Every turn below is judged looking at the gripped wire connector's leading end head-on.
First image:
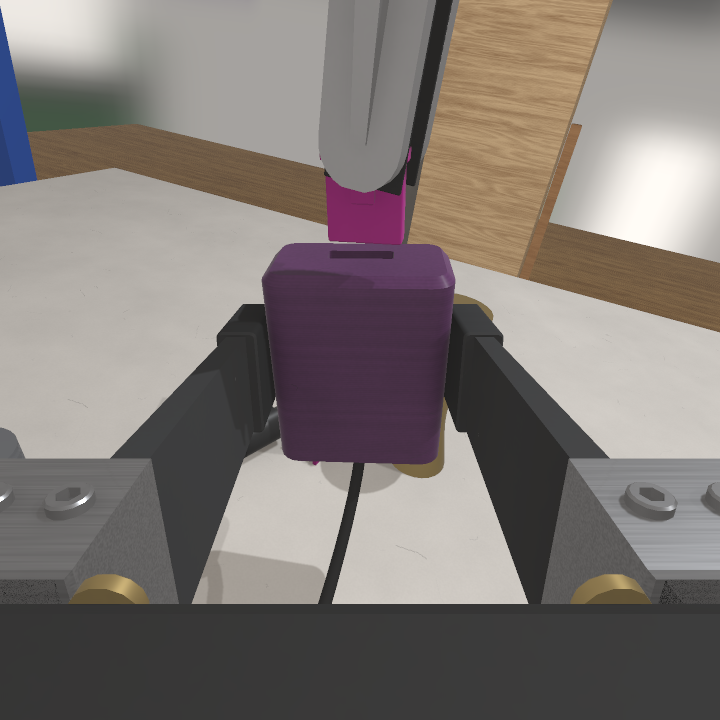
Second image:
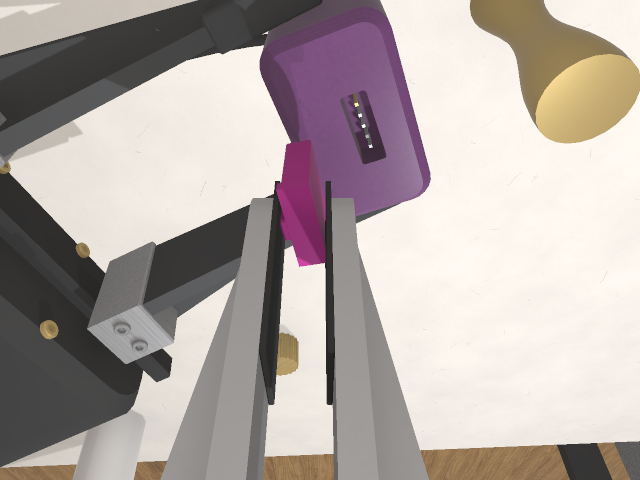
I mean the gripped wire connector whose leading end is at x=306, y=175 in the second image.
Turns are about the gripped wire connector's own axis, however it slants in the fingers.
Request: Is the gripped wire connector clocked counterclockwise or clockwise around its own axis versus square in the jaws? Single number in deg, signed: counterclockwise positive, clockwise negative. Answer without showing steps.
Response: -11
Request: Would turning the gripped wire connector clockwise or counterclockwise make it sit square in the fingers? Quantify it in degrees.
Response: 11 degrees counterclockwise
